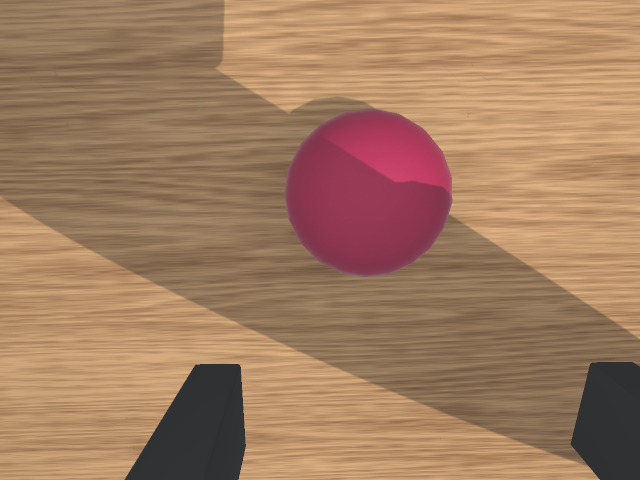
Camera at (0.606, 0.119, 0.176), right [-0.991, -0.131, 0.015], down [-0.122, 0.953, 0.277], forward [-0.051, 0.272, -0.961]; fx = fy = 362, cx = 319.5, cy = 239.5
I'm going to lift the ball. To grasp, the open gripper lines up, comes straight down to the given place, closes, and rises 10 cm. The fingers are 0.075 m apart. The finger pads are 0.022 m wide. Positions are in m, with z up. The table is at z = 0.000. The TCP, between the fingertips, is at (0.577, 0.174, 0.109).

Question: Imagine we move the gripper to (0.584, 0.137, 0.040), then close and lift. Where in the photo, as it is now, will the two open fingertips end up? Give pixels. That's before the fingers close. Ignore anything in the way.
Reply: (267, 193) and (466, 193)

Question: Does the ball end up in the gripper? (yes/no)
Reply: yes

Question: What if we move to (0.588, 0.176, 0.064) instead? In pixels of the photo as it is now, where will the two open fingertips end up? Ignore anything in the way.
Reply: (237, 314) and (455, 314)

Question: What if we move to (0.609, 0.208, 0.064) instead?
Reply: (174, 387) and (380, 386)
